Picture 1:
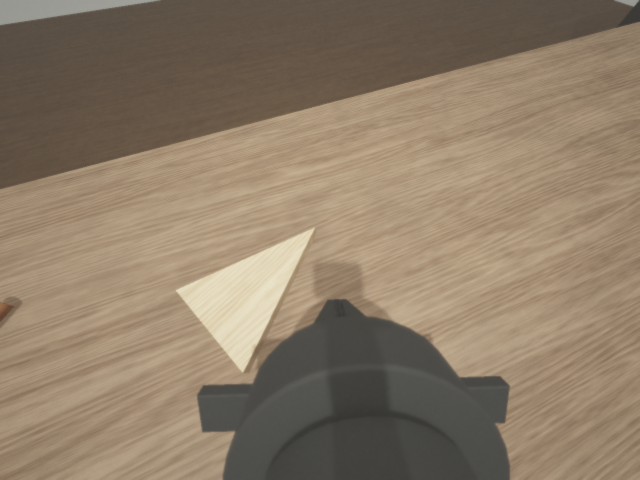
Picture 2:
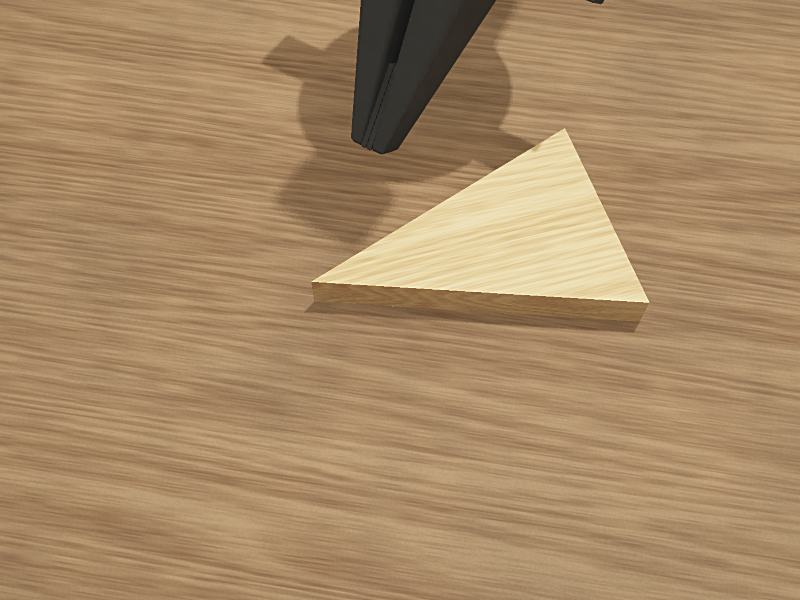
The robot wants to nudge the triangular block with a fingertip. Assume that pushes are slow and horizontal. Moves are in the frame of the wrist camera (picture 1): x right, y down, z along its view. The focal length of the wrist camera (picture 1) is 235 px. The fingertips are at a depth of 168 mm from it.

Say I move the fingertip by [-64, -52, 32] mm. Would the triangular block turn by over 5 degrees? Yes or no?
Yes
